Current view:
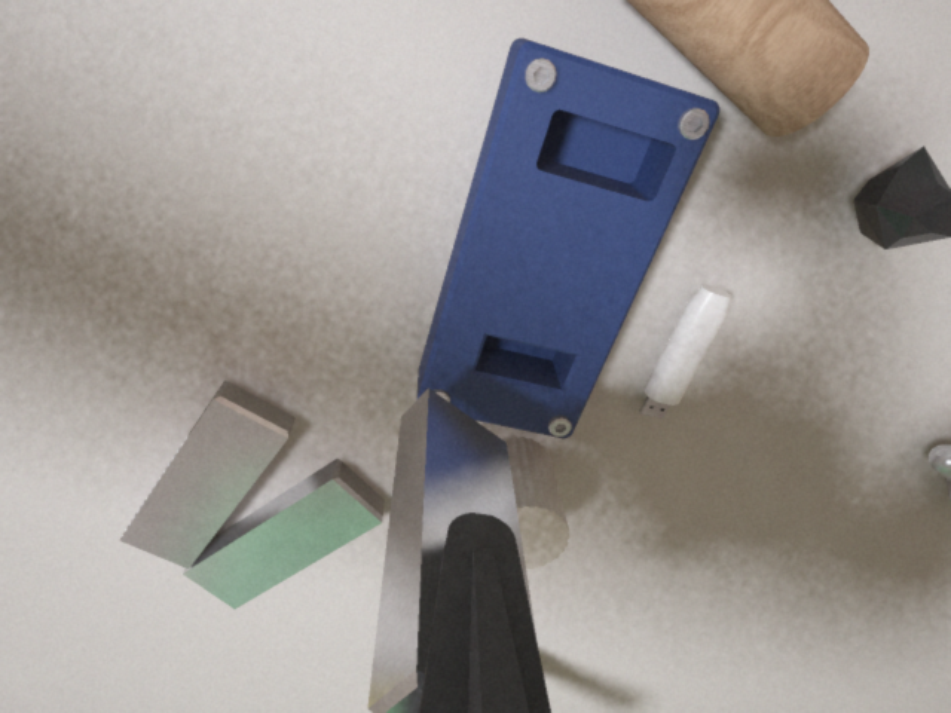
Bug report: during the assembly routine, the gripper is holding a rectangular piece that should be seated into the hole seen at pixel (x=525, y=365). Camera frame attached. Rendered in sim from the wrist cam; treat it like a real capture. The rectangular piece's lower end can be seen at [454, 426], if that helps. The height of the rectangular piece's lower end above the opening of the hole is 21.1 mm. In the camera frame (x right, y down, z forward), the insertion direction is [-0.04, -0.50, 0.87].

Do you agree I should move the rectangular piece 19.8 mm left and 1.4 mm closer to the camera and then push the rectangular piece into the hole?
Not yet. That move goes the wrong way. Swing the rectangular piece's tail end 2.3 deg farther from the camera, pivoting on its leading end. Twist it 24.9 deg counterclockwise, as seen from its tail end. Move the rectangular piece 19.8 mm right and 1.4 mm closer to the camera. Then slide it straight in.

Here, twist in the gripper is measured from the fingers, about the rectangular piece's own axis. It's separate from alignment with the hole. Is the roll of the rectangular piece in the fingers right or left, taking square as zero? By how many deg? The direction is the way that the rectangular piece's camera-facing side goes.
Right, 31.0 deg
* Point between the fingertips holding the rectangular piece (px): [467, 571]
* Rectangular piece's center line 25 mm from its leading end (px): [456, 498]
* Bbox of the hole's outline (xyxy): [475, 336, 577, 391]
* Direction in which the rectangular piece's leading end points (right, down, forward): [-0.03, -0.46, 0.89]
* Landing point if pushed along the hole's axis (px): [452, 379]
